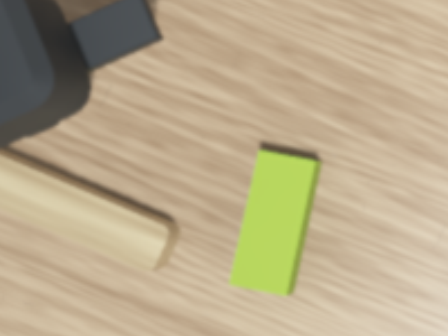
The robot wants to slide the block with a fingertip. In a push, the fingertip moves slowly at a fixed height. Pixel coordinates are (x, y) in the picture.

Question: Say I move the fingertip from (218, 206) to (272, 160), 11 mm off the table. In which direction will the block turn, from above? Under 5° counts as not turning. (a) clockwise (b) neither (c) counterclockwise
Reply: a
